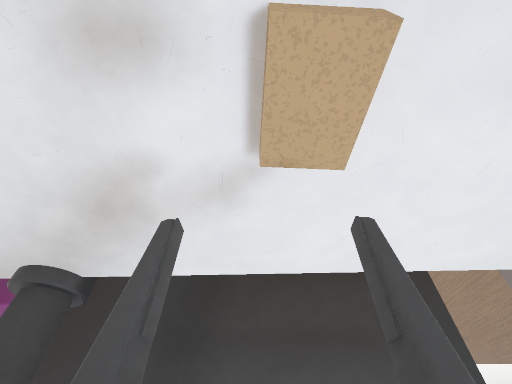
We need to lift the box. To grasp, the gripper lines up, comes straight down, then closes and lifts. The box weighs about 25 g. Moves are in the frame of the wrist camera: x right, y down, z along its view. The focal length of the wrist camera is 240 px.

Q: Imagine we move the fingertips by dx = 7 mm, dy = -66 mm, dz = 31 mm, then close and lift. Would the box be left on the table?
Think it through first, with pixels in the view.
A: Open fingertips: (211, 100) and (342, 95)
Their height above the table: 10 mm
Way in: a finger hits the box at (353, 98).
Answer: Yes.

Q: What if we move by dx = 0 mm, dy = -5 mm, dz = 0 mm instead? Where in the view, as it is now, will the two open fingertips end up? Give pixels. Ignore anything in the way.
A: (181, 213) and (352, 211)

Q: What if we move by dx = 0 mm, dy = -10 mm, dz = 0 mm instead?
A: (181, 200) and (352, 197)

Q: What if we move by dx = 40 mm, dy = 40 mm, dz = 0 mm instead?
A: (274, 315) and (447, 316)
